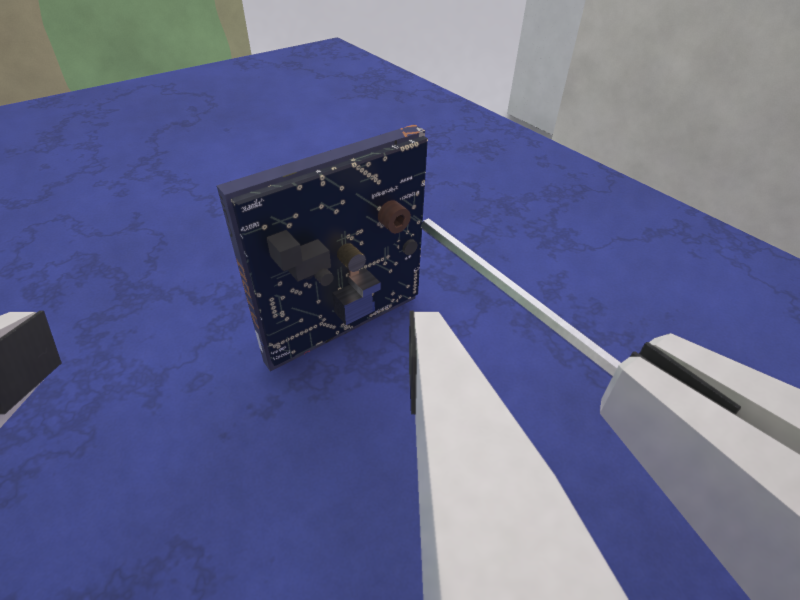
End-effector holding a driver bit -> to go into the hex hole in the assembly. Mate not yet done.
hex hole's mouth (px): (399, 221)
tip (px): (425, 223)
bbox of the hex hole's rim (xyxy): [394, 215, 404, 226]
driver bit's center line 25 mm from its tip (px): (488, 272)
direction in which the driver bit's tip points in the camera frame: [-0.59, -0.56, 0.58]
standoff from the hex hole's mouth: 9 mm
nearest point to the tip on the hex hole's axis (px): (418, 236)
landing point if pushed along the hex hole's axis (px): (406, 209)
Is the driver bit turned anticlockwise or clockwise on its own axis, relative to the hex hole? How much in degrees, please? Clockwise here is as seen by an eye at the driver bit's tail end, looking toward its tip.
Can't tell exactly from this view: somewhere between 5 degrees clockwise and 23 degrees anticlockwise. A closer look or another angle would help.
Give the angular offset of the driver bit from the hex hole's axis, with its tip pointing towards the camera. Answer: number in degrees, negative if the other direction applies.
0
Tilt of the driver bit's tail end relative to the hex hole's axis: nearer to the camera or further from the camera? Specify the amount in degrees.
0 degrees
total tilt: 0 degrees
